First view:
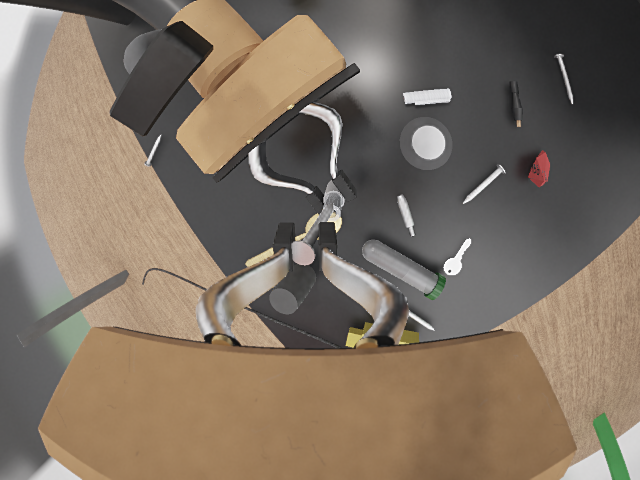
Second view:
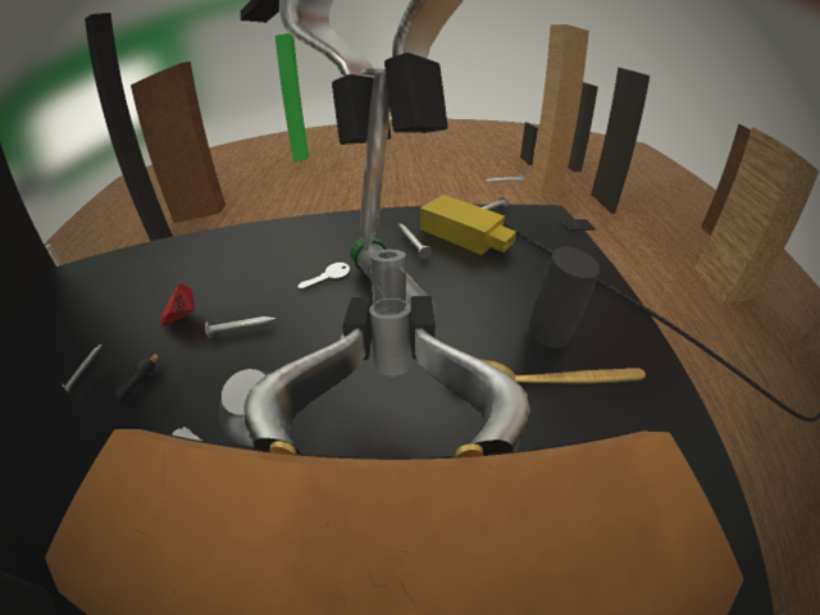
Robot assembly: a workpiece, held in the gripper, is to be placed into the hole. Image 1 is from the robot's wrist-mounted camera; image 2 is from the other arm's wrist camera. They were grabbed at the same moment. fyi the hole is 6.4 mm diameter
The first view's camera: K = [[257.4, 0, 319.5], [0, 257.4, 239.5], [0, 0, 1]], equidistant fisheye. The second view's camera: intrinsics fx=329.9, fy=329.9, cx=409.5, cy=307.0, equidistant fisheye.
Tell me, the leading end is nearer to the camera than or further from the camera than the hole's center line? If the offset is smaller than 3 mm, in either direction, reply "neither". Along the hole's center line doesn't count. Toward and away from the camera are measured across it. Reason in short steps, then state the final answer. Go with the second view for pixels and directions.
The second view: leading end at [367, 250], hole at [387, 255]
The first view: leading end at [332, 203], hole at [331, 213]
Let g be the gap along the axis, d the offset away from the second view's camera, and s the offset to the right in the second view
s ≈ -6.4 mm
In the second view it looks 1.7 mm out along the axis: 0.94 g + 0.33 d + 0.01 s = 1.7
In the first view it looks -0.4 mm across the axis (right is positive): 0.78 d - 0.63 s = -0.4
Solving: g = 3.9 mm, d = -5.7 mm
Answer: Nearer
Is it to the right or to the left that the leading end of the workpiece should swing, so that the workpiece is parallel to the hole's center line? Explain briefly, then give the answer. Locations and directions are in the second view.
Leading end at [367, 250]
50 mm back along its center line: [383, 80]
If it were straight, that would be at [359, 82]
The difference has a component of 24.4 px to the right
At about 3.79 px/mm, that's 24.4 / 3.79 = 6.4 mm
Its rear end leans asin(6.4 / 50) = 7° that way, so its leading end points to the left
Answer: Right
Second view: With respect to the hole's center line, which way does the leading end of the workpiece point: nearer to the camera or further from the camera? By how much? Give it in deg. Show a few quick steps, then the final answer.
If it were straight, the workpiece would be seen about 71° from end-on
It's seen about 65° from end-on
Its rear end leans 71 - 65 = 6° nearer to the camera, so its leading end points further from the camera
Answer: 6° further
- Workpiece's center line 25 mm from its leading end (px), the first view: [320, 223]
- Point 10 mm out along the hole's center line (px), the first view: [329, 221]
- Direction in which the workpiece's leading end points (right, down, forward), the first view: [0.29, -0.52, 0.80]
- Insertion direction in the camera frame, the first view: [0.12, -0.53, 0.84]
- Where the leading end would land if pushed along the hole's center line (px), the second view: [367, 262]
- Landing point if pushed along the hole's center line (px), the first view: [333, 200]
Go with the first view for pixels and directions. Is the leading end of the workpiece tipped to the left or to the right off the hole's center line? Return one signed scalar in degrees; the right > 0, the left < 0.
10
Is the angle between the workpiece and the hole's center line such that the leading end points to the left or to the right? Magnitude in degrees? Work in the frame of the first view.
10° right
